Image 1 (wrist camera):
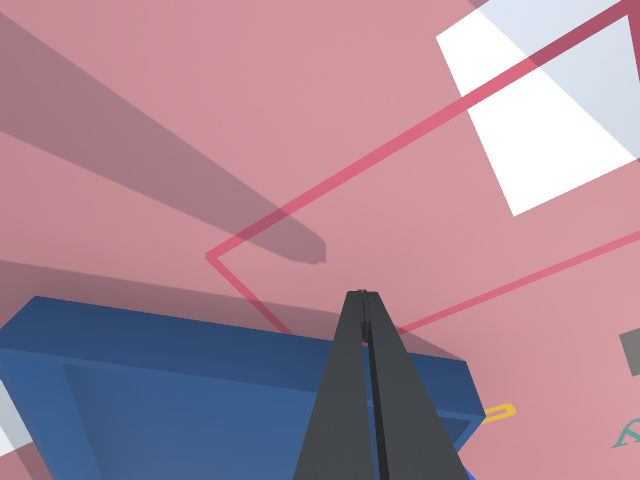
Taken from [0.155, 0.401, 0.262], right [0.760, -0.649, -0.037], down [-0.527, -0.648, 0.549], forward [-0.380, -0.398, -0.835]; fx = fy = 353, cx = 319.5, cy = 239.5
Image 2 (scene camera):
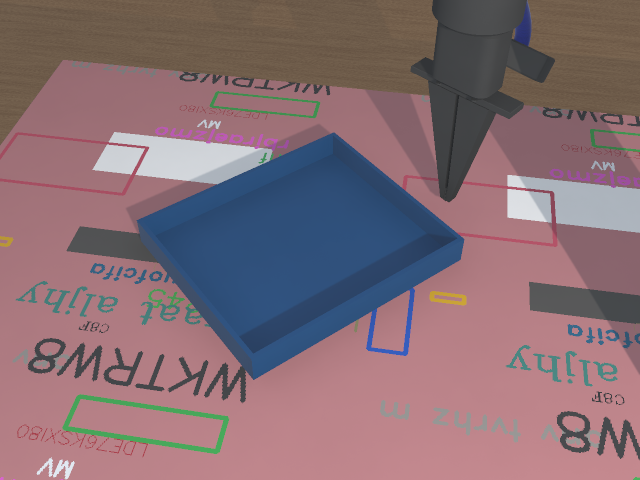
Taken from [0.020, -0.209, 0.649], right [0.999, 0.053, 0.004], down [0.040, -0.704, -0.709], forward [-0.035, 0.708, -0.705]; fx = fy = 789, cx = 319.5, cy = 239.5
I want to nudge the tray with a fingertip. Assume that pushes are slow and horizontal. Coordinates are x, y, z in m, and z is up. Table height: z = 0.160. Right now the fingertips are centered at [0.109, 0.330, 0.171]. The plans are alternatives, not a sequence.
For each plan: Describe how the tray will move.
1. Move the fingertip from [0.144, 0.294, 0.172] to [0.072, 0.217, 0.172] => It slides, and turns clockwise by about 20° (seen from above).
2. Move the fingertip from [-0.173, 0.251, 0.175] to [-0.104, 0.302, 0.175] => It slides, and turns clockwise by about 15° (seen from above).
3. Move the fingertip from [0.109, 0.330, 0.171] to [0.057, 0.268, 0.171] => It slides, and turns clockwise by about 10° (seen from above).
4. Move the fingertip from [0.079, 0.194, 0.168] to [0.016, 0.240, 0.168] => It slides along with almost no turn.
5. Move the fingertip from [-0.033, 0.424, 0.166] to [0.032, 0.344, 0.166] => It slides, and turns clockwise by about 20° (seen from above).
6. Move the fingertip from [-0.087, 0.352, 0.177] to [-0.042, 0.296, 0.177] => It slides along with almost no turn.
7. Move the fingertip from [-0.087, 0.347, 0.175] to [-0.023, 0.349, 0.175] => It slides, and turns clockwise by about 15° (seen from above).
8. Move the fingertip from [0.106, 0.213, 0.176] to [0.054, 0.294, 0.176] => It slides, and turns counterclockwise by about 20° (seen from above).
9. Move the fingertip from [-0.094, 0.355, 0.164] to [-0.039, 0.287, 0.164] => It slides along with almost no turn.
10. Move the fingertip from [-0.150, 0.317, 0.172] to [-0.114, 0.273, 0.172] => It slides, and turns counterclockwise by about 10° (seen from above).
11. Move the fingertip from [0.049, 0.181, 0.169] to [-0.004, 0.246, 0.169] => It slides along with almost no turn.
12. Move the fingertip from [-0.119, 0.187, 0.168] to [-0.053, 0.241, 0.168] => It slides along with almost no turn.
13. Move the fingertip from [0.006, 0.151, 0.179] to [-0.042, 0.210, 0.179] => It slides, and turns clockwise by about 15° (seen from above).
